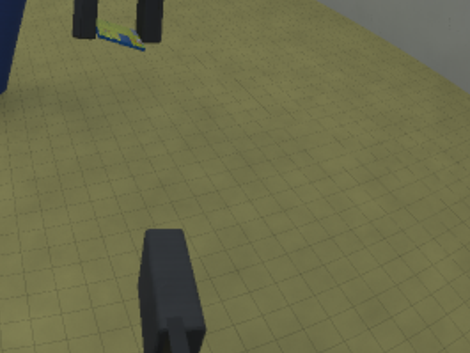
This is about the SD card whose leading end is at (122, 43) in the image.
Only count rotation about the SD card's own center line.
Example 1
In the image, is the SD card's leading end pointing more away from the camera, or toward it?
Toward

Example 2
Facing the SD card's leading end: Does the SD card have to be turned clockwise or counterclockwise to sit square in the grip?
Counterclockwise

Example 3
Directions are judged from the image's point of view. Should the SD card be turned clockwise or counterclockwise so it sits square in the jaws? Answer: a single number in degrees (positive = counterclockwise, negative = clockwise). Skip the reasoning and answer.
14
